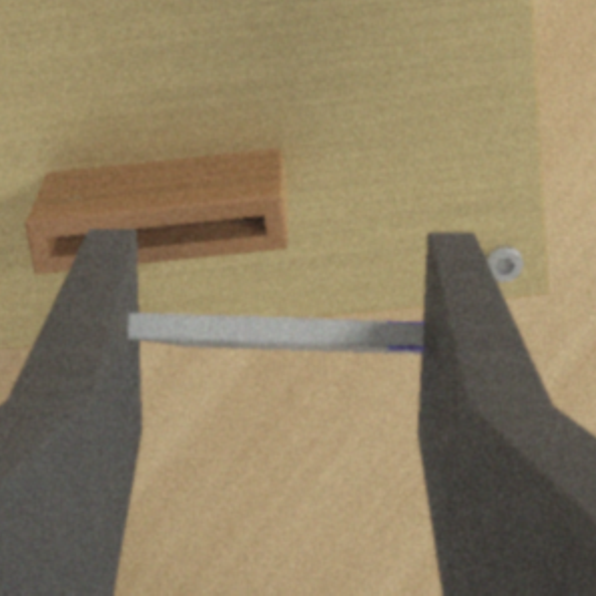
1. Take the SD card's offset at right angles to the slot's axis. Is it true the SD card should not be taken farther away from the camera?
Yes

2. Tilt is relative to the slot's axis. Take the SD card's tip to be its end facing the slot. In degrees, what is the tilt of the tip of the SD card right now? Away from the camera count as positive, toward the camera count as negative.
+31°

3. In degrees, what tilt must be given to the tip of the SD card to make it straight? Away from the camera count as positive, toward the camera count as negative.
-31°

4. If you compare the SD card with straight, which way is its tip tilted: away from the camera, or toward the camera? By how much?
Away from the camera, 31 degrees

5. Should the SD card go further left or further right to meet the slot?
left

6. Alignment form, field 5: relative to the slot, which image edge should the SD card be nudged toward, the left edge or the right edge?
Left edge

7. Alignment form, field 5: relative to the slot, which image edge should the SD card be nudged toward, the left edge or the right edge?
Left edge

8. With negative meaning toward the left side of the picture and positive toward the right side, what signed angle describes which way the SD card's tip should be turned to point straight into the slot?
-7°

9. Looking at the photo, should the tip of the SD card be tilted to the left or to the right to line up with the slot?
To the left.

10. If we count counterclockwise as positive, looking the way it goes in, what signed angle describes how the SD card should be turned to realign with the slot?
7°
